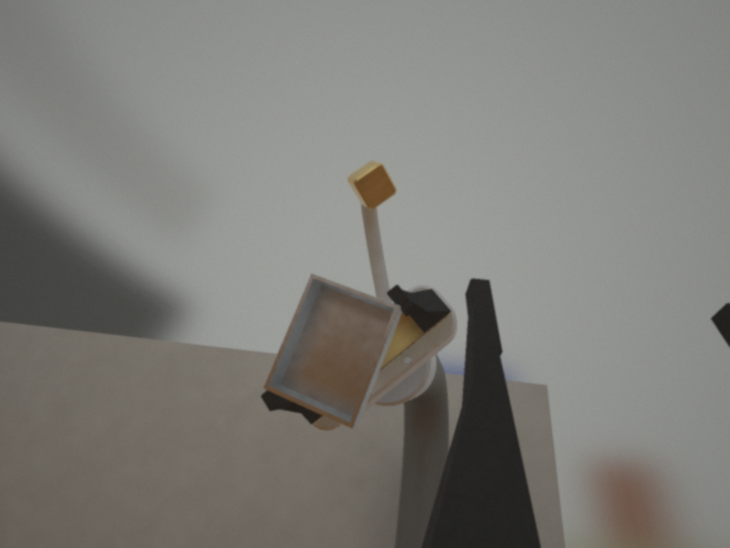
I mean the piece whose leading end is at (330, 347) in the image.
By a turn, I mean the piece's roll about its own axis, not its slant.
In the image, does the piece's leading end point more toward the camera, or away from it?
toward
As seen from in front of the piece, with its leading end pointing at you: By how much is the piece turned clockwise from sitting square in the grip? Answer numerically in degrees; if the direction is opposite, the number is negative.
-30
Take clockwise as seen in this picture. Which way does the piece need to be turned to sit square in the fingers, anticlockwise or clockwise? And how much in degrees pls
clockwise, 30°
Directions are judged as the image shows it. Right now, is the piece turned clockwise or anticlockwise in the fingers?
anticlockwise
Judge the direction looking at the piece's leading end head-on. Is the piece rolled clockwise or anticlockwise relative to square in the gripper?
anticlockwise
